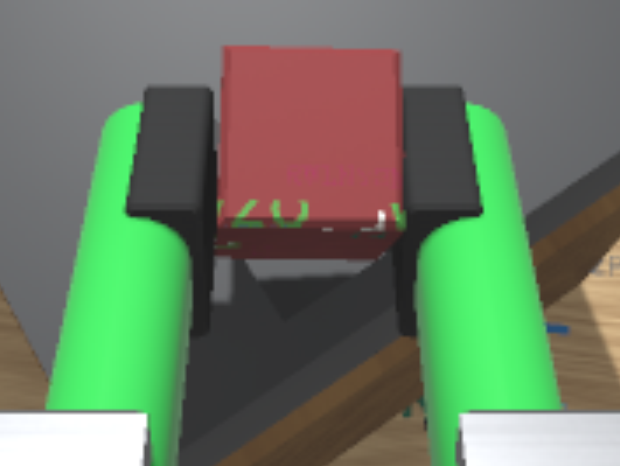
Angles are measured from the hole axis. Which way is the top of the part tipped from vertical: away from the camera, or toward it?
toward
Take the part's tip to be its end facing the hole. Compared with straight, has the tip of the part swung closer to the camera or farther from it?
farther
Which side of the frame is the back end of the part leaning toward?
Right
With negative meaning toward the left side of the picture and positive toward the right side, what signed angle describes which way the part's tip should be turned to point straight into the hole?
+4°
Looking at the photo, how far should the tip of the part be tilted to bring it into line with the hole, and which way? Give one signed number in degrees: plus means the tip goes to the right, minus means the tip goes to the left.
4°
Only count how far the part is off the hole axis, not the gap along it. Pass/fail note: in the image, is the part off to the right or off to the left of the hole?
Off to the left
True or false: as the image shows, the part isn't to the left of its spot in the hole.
False
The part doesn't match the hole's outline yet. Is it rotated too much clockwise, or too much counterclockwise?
It's rotated too much clockwise.
